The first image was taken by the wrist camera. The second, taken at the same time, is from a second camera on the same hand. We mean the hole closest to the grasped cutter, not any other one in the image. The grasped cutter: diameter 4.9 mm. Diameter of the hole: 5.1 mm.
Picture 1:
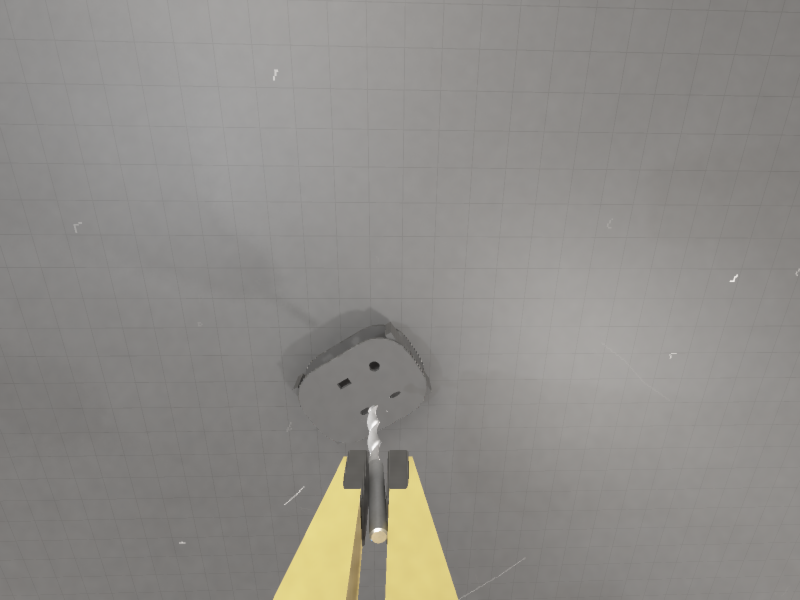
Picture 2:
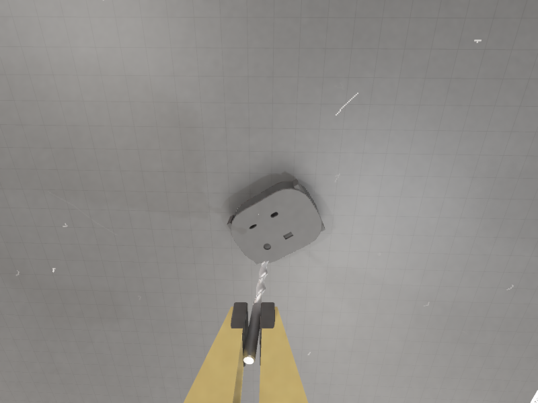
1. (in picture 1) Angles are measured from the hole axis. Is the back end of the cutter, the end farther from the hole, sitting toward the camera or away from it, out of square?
Toward the camera

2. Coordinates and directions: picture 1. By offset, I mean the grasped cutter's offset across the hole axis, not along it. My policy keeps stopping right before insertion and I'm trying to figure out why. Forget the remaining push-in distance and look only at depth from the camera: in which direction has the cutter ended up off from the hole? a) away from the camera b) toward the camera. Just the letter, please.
a

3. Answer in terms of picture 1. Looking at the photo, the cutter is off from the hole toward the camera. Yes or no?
No

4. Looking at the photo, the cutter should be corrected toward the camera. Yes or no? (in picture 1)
Yes

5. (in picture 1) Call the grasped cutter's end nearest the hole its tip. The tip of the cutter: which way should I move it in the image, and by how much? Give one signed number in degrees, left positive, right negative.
-3°

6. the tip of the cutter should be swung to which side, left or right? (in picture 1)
right
